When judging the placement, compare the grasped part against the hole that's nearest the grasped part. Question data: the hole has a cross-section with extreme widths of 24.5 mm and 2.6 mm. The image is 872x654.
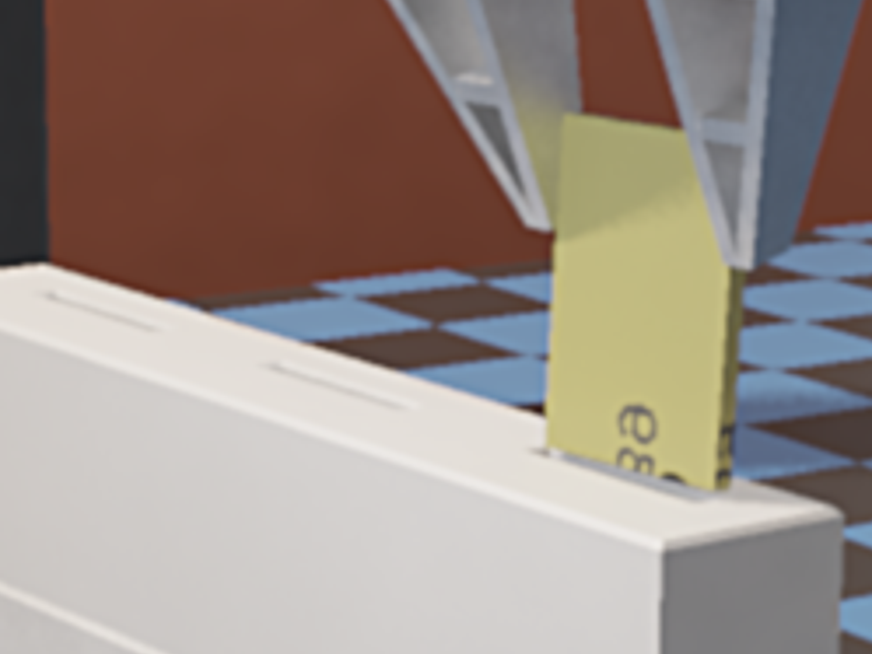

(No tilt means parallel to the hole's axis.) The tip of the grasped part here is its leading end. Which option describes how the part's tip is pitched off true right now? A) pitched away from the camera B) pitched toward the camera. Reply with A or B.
B

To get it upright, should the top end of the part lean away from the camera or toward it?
toward

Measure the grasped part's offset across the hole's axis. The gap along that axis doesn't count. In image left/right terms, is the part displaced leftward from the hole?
No

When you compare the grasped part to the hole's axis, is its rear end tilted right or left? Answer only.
right

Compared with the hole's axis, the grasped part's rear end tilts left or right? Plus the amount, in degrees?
2° right

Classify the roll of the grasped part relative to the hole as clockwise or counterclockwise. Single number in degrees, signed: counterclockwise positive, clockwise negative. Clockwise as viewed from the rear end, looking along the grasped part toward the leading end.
+2

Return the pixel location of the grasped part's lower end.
(635, 469)

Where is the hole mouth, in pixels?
(620, 473)

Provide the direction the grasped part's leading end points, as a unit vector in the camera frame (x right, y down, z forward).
[-0.06, 0.98, 0.20]

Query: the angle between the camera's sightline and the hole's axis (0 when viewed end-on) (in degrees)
76

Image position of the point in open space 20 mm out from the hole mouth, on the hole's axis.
(624, 263)

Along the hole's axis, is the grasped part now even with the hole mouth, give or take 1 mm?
yes

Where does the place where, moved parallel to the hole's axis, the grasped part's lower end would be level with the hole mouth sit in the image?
(634, 473)

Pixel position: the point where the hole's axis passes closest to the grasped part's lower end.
(620, 469)
